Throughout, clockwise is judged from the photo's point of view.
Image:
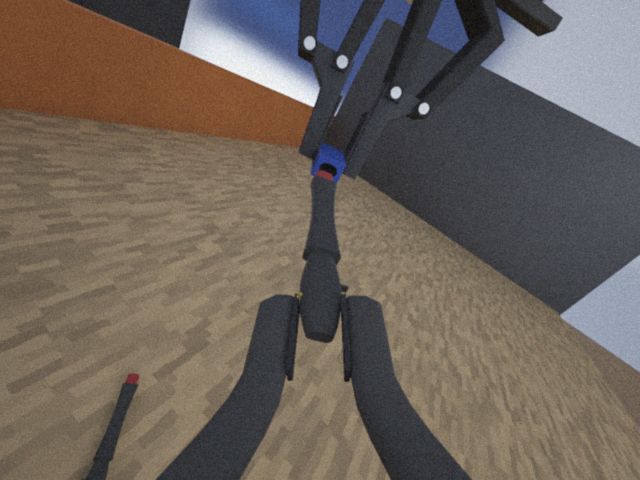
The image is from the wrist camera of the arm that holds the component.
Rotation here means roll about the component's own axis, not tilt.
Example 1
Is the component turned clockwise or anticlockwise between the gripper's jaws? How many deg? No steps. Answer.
21° clockwise

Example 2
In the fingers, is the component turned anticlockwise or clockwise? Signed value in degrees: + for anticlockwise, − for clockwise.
-21
